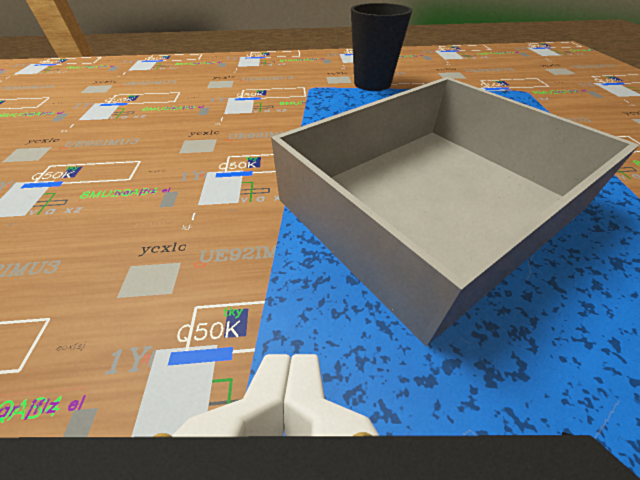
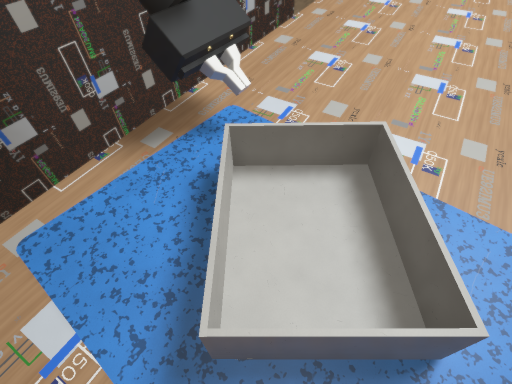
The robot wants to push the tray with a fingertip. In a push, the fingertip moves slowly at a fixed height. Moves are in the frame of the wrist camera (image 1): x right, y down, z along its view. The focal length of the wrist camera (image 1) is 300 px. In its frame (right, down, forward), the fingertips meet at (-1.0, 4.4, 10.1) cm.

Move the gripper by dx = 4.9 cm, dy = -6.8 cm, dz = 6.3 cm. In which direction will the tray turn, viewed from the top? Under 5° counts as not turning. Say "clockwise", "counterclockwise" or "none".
none

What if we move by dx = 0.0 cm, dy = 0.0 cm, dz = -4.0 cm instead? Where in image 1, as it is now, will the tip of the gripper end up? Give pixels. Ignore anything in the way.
(272, 458)
